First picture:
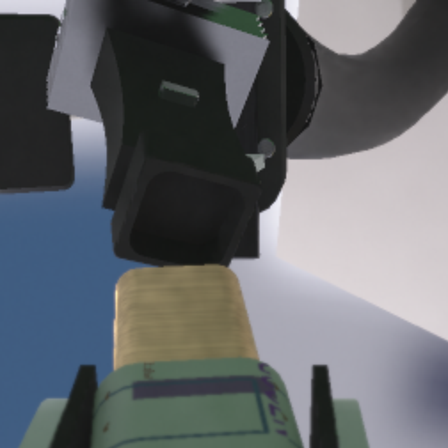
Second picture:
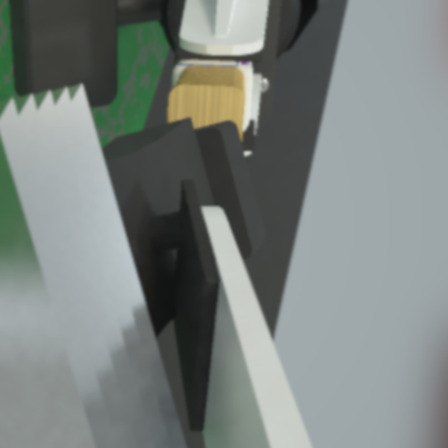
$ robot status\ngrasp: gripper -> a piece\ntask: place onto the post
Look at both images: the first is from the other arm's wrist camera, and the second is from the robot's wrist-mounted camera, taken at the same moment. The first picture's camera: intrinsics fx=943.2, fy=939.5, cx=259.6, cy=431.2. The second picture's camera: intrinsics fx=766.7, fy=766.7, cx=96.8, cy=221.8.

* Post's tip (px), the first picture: [179, 323]
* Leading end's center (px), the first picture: [187, 222]
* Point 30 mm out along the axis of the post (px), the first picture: [171, 243]
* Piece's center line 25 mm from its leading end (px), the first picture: [171, 143]
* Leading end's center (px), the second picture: [192, 193]
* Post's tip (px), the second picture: [205, 122]
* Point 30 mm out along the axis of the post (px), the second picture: [196, 159]
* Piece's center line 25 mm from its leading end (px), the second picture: [130, 234]
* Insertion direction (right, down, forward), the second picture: [0.18, -0.33, 0.93]
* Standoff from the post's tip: 40.0 mm
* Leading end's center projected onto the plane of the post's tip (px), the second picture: [205, 137]
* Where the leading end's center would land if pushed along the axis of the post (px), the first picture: [203, 323]

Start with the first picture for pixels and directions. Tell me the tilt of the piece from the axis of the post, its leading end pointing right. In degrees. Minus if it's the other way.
+2

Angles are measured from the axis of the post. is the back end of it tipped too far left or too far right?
left

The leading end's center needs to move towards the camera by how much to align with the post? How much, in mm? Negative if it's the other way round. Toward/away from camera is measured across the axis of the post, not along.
+0.4

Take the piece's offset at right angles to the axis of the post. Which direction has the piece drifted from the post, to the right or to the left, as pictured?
It has drifted to the right.

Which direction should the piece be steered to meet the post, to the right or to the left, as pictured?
It should be steered to the left.

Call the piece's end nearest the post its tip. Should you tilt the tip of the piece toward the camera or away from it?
toward

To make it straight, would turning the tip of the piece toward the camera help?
Yes

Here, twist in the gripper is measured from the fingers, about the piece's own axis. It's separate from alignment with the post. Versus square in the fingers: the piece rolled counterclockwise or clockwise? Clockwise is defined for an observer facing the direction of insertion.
Counterclockwise

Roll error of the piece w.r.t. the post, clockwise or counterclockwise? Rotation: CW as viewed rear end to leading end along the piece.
Counterclockwise
